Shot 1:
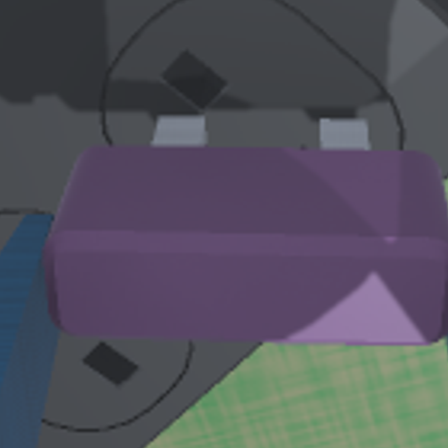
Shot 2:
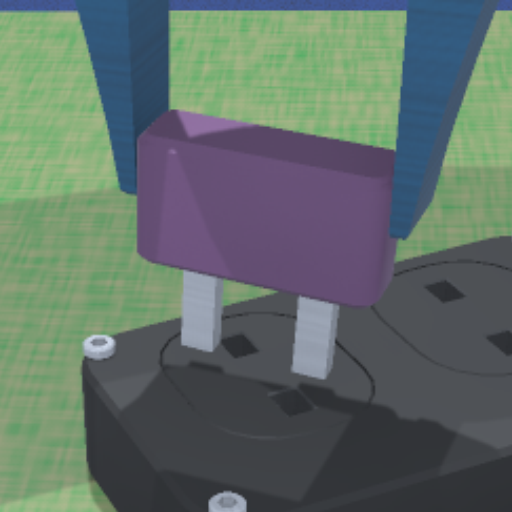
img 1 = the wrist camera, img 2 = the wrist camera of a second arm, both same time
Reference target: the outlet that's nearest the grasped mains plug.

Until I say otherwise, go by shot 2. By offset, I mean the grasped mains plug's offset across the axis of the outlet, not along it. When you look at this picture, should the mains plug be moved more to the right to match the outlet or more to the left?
right

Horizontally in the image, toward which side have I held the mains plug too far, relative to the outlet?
The left.

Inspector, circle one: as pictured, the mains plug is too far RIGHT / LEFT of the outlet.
Left

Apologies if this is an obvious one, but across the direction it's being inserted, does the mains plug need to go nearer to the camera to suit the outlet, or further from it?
further

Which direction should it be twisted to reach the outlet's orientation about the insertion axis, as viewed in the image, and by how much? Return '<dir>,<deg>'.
clockwise,42

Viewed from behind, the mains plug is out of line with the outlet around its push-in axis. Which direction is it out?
Counterclockwise

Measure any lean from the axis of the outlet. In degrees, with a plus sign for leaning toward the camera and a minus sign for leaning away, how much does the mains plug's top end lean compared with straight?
+2°

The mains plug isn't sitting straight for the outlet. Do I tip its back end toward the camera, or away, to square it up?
Away

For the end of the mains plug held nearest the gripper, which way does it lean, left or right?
right
